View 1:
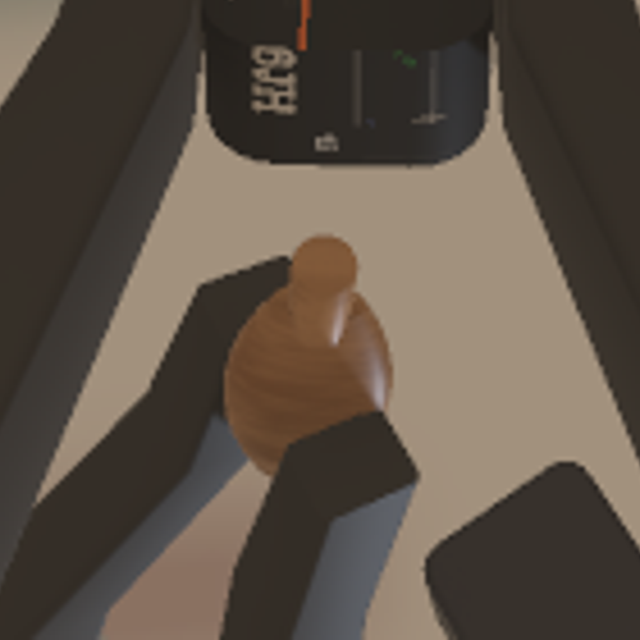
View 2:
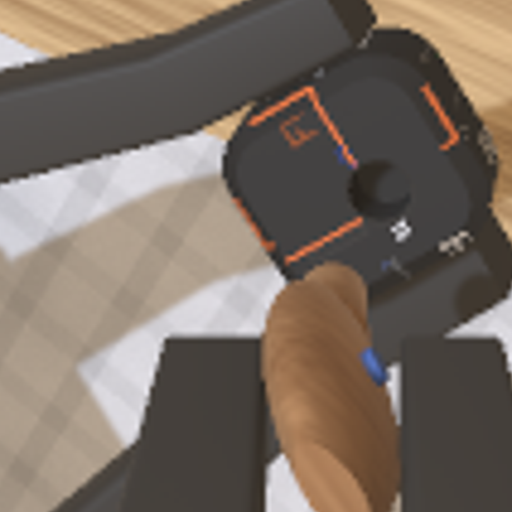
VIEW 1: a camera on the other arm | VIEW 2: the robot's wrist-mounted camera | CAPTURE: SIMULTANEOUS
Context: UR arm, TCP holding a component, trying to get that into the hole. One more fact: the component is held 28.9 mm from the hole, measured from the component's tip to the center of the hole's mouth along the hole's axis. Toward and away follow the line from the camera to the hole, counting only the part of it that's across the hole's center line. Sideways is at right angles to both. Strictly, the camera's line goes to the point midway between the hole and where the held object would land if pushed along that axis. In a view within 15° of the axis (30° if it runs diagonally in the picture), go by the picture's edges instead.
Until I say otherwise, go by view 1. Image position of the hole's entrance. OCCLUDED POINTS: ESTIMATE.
(330, 46)
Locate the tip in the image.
(325, 263)
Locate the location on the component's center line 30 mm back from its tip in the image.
(303, 413)
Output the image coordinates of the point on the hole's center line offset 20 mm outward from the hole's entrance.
(331, 191)
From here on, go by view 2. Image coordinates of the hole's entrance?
(379, 192)
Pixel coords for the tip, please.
(332, 294)
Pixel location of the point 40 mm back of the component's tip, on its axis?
(332, 482)
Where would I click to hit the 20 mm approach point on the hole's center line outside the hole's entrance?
(355, 252)
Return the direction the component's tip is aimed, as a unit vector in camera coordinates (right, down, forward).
[-0.01, -0.23, 0.97]
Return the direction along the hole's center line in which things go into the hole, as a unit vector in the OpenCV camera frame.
[0.13, -0.22, 0.97]
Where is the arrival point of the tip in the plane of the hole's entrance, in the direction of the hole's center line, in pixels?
(370, 203)
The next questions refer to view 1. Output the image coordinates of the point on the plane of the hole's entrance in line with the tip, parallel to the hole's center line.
(323, 58)
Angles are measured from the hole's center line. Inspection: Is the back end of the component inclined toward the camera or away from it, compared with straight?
The back end is inclined 7° away from the camera.
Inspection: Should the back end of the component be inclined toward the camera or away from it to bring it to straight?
The back end should be inclined 7° toward the camera.
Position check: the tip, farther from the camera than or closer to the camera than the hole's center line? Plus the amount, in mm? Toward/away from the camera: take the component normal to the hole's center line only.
closer, 1.5 mm
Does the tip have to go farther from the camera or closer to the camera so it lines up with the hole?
farther
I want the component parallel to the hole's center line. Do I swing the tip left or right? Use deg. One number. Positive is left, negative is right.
5
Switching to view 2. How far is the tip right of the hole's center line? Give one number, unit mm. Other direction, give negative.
-0.5
